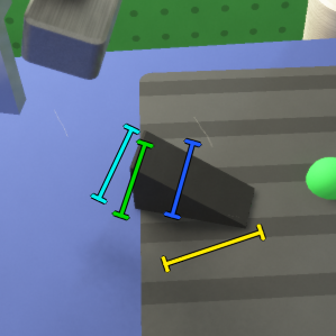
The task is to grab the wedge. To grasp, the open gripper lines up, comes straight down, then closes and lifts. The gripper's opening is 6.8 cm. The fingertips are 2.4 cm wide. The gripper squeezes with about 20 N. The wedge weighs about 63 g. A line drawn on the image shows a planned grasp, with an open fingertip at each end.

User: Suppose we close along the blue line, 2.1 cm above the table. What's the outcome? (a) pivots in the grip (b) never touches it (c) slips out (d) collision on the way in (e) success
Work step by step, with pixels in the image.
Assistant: Open fingertips: [172, 215] and [192, 142]
Way in: clear.
The fingers overlap it by 1.4 cm from their tips.
Width at the pads: 3.4 cm
Once gripped, the pads press on it head-on.
Weight: about 63 g
Center of mass: [178, 183], 0.2 cm horizontally from the middle of where it's gripped
The pads can hold that.
Answer: e
